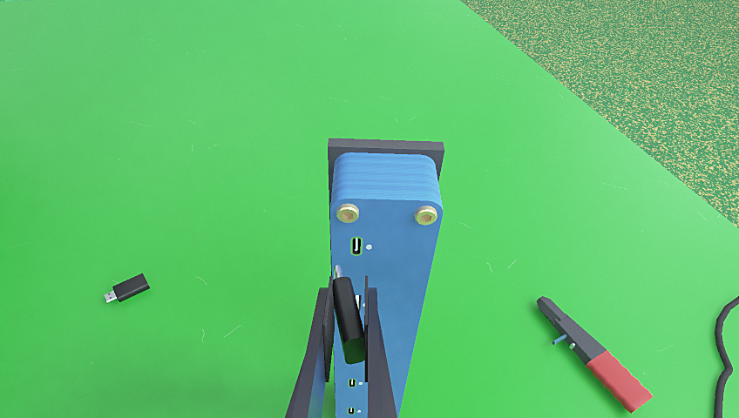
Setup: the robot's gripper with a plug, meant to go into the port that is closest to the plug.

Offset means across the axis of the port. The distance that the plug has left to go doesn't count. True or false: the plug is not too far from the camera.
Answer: False

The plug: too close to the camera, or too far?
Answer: Too far

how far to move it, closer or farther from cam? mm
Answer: closer, 3.4 mm

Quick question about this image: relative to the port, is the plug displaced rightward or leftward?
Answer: It's displaced leftward.

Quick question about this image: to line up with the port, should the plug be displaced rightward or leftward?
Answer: It should be displaced rightward.

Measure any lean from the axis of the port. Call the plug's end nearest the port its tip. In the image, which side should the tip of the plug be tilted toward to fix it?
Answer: Right
